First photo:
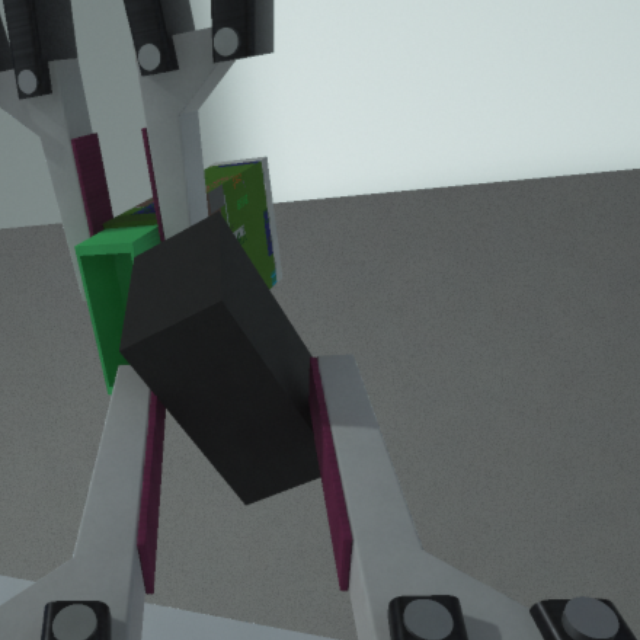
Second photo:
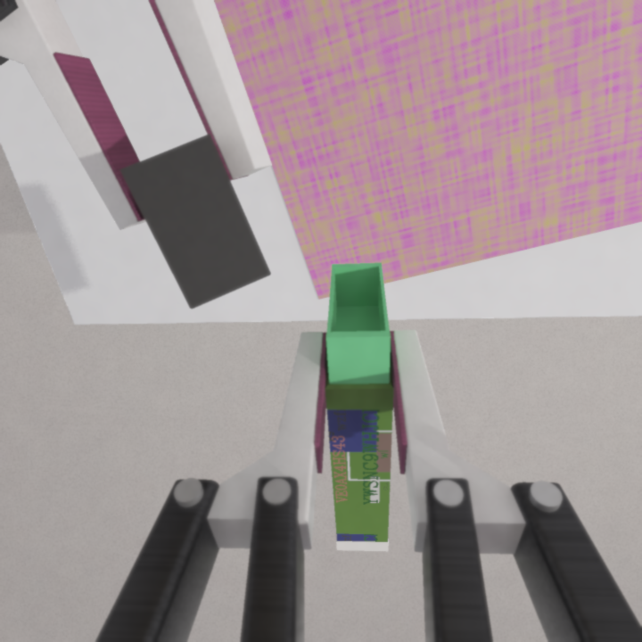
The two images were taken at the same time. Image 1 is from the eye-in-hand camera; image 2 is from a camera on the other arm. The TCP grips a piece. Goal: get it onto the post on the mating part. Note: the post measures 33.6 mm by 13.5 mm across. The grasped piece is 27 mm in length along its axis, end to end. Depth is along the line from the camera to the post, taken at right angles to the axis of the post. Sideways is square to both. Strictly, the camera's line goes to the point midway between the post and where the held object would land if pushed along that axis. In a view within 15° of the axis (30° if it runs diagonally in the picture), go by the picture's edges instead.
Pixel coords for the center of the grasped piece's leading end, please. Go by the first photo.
[230, 313]

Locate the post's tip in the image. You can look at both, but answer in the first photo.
[119, 323]

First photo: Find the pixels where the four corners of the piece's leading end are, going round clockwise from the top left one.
[134, 256], [219, 209], [318, 364], [239, 399]

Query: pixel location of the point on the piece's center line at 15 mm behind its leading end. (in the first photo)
[232, 364]

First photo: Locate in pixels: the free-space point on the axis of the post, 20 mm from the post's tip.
[68, 363]

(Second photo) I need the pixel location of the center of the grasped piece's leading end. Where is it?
[231, 279]

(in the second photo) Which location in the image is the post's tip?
[357, 295]

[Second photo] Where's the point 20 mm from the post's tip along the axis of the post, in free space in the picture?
[355, 216]

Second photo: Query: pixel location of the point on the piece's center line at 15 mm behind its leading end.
[202, 216]

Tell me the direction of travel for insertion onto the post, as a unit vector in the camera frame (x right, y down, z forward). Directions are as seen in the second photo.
[0.06, 0.82, 0.56]

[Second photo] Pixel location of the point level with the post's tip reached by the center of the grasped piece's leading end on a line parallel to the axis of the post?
[237, 309]

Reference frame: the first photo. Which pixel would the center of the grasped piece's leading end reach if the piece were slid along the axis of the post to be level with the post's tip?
[245, 297]

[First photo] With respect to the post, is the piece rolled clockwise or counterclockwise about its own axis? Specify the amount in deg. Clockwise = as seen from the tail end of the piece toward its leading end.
19 degrees counterclockwise

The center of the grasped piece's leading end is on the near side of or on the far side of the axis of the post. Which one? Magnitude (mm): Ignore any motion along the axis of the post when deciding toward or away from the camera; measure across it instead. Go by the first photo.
26.0 mm to the near side

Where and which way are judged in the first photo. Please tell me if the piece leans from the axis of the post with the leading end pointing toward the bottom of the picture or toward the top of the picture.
up

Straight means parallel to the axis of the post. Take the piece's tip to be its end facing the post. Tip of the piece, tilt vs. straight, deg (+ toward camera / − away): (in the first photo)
-8°

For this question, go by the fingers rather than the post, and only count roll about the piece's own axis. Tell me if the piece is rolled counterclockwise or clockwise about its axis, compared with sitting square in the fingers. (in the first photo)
counterclockwise
